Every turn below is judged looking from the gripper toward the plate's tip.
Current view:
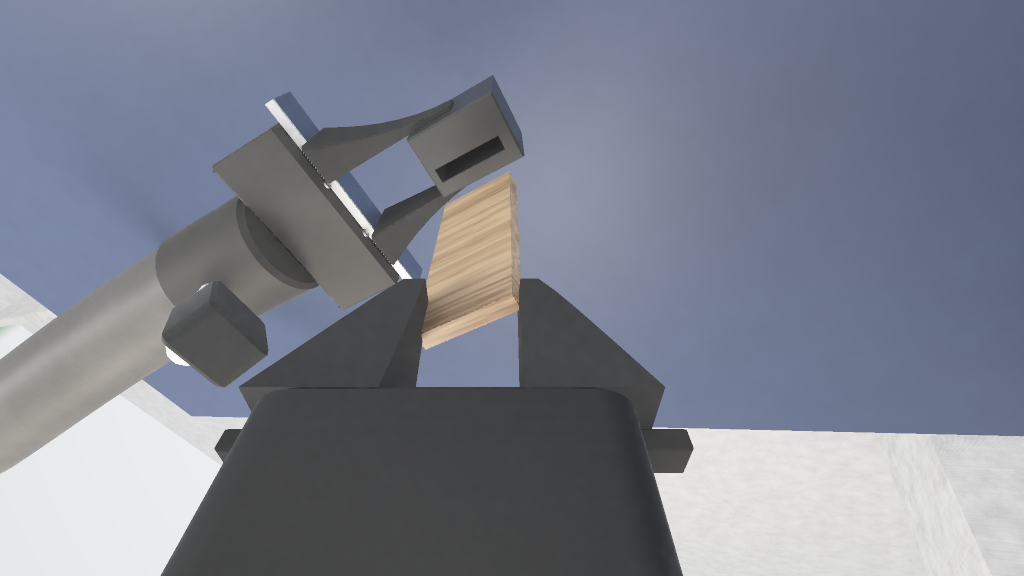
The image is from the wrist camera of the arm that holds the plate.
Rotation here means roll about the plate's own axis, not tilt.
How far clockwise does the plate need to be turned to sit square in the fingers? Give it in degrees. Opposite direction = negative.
+29

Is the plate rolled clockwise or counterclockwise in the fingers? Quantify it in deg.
29 degrees counterclockwise
